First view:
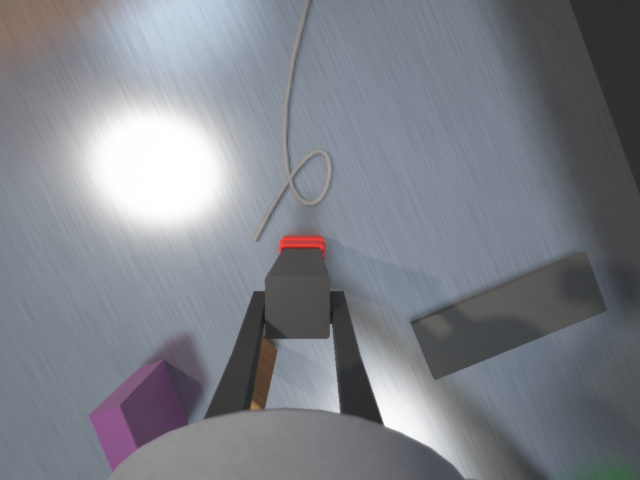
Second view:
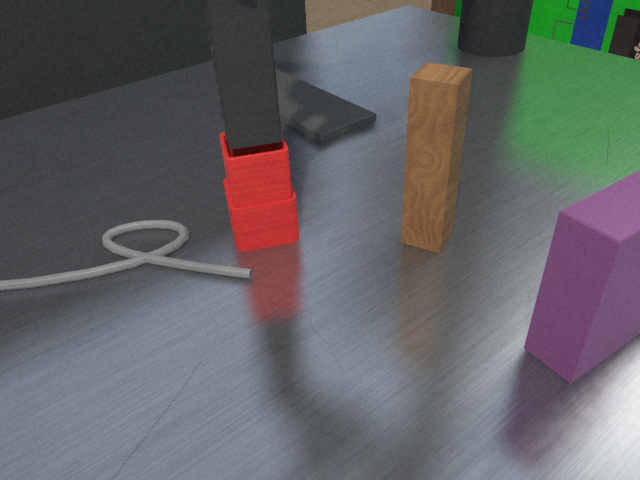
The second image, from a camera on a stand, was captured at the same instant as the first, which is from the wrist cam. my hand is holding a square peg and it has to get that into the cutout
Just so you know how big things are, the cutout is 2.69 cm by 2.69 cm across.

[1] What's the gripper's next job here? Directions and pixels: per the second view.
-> It's lined up and straight, so push it straight in.
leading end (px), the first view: (301, 267)
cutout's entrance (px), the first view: (301, 266)
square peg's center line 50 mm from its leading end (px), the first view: (300, 283)
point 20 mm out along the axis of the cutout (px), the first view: (300, 272)
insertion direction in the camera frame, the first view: [0.00, -0.09, 1.00]
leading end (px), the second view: (252, 134)
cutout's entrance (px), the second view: (252, 140)
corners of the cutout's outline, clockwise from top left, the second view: (223, 133), (273, 126), (283, 148), (229, 157)
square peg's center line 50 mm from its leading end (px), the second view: (238, 33)
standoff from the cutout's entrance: 3.6 mm
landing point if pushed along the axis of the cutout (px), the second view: (252, 140)
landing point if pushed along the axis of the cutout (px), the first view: (301, 266)
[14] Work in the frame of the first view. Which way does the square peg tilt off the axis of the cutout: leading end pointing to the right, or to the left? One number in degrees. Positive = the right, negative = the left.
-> 0
